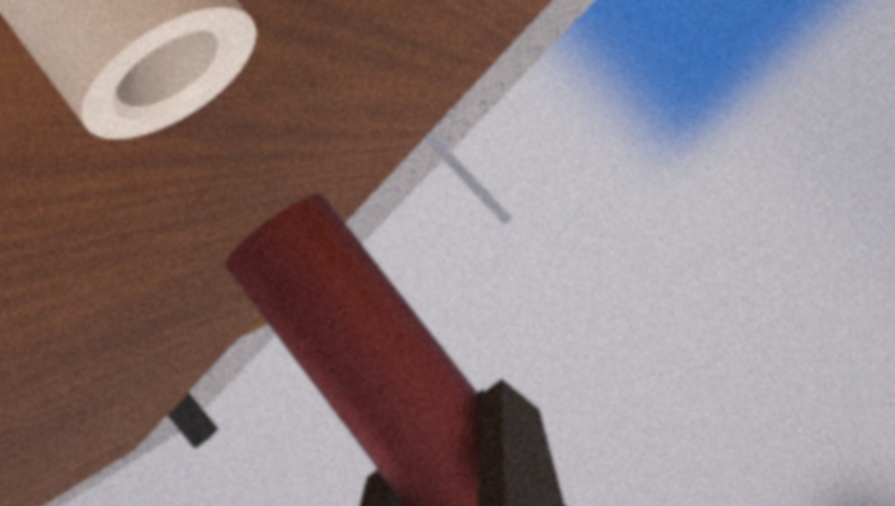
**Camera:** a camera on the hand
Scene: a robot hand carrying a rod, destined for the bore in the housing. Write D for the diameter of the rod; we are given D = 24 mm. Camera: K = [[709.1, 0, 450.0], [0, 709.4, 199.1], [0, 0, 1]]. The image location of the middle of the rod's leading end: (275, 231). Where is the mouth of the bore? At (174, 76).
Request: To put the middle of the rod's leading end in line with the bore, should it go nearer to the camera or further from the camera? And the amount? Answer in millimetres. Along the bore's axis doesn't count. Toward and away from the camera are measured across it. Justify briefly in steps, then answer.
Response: Tip at (275, 231), bore at (174, 76)
Gap along the axis ≈ 41.1 mm
Pushed straight in, it lands at (156, 76)
Its miss has a component of 9.7 px nearer to the camera
Scale that way ≈ 2.27 px/mm
Offset = 9.7 / 2.27 = 4.3 mm
So: further, 4.3 mm

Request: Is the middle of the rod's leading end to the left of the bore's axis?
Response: yes
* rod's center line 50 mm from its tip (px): (430, 432)
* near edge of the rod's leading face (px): (266, 220)
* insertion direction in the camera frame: [-0.62, -0.77, 0.10]
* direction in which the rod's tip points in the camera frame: [-0.62, -0.77, 0.10]
